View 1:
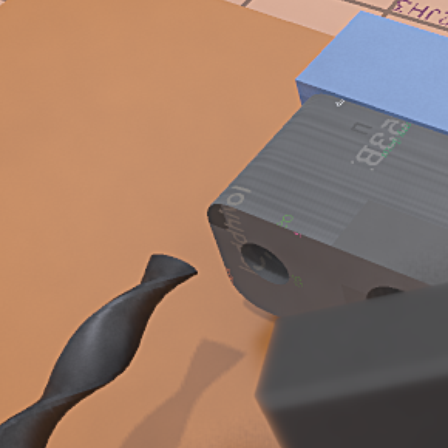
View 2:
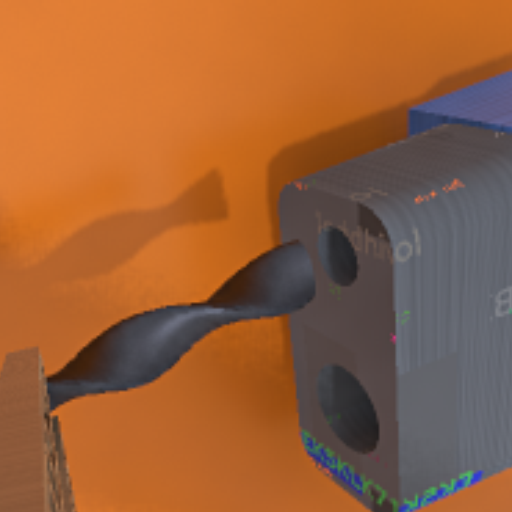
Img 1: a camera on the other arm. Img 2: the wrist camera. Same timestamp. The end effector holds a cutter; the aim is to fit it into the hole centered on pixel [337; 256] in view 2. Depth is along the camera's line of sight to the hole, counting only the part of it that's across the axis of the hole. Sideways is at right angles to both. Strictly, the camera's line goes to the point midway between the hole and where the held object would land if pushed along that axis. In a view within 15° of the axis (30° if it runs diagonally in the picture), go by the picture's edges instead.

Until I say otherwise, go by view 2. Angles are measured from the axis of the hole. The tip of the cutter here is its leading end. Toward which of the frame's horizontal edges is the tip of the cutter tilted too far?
Toward the top edge
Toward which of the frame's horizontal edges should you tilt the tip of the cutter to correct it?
Toward the bottom edge
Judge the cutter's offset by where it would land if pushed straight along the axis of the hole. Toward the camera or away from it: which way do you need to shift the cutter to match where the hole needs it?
Away
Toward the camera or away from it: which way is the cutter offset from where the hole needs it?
Toward
